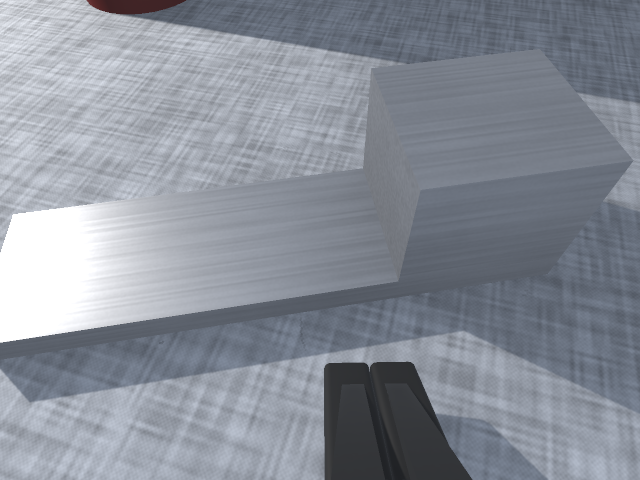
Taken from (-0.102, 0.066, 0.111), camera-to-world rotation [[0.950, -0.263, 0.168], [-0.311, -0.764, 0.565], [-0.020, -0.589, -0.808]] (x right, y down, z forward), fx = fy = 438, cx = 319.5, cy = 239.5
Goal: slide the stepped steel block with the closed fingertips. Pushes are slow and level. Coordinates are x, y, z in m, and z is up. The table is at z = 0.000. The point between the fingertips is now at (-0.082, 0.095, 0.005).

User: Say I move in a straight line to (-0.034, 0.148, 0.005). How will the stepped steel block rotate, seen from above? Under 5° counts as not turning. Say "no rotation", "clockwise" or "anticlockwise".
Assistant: anticlockwise
